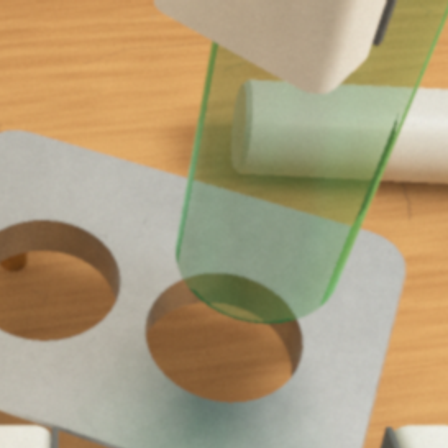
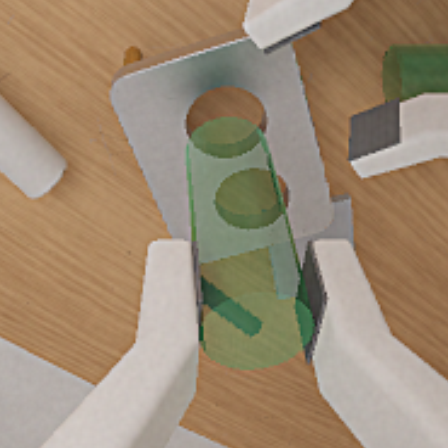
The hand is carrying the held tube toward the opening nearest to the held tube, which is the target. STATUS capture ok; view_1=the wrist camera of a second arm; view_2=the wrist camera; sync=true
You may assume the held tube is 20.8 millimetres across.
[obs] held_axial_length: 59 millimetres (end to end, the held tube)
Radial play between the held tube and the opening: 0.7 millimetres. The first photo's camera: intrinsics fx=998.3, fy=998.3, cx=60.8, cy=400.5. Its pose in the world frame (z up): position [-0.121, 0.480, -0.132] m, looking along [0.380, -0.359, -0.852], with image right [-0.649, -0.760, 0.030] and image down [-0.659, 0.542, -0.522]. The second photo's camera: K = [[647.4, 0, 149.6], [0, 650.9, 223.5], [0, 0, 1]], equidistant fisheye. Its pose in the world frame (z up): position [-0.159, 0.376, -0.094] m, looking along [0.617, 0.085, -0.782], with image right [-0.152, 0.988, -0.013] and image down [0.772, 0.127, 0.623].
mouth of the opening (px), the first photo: (224, 335)
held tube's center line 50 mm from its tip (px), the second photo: (251, 296)
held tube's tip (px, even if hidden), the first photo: (256, 261)
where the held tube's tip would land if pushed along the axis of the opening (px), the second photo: (221, 120)
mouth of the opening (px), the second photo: (226, 123)
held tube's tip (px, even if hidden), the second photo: (226, 151)
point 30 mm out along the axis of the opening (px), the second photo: (237, 188)
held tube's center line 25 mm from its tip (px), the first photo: (300, 110)

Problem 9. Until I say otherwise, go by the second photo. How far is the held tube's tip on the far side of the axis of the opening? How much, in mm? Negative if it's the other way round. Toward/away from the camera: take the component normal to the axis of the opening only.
-1

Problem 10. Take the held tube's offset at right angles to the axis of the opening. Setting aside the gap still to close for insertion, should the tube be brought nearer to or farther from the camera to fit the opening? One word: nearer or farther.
farther
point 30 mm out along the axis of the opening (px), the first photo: (268, 183)
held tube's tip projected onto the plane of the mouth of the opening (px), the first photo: (234, 332)

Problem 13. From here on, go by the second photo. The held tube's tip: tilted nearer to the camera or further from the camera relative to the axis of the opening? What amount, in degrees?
nearer, 0.5°

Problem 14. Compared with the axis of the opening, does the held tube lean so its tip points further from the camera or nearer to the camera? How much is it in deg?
nearer, 0.5°
